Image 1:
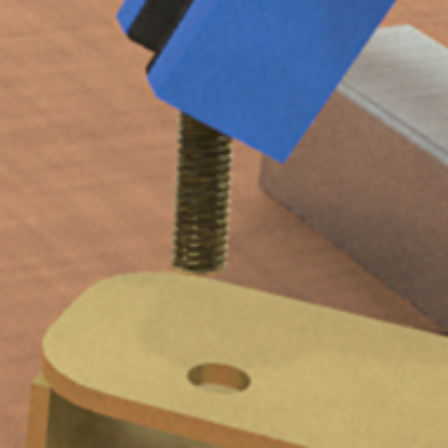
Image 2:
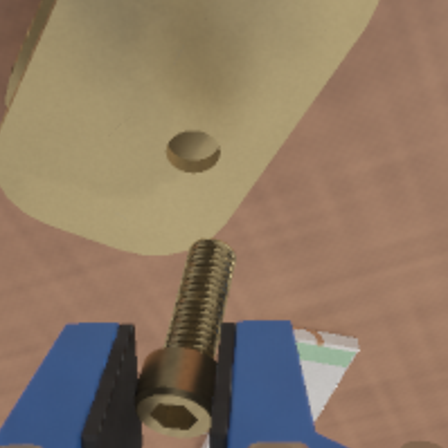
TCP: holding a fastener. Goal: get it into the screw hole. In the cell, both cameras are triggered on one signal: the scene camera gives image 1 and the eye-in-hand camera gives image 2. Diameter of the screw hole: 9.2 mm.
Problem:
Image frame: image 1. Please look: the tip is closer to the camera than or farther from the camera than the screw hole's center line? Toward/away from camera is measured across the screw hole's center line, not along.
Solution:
closer
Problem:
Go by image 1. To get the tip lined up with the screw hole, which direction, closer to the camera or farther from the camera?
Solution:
farther
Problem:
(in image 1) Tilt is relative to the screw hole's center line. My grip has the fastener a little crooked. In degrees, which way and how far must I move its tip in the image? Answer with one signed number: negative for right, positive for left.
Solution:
4°
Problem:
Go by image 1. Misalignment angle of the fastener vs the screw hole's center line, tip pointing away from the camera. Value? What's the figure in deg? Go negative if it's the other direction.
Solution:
-9
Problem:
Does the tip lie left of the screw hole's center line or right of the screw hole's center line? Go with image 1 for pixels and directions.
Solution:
left
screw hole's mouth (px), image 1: x=218, y=378
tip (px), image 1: x=198, y=268
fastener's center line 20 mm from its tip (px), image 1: x=205, y=127
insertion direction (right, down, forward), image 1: [-0.06, 0.86, 0.50]
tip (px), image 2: x=212, y=253
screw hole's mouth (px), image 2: x=193, y=152
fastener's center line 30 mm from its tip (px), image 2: x=176, y=405
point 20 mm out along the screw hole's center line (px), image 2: x=192, y=233
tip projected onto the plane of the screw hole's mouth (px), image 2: x=212, y=177
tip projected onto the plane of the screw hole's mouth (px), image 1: x=183, y=388
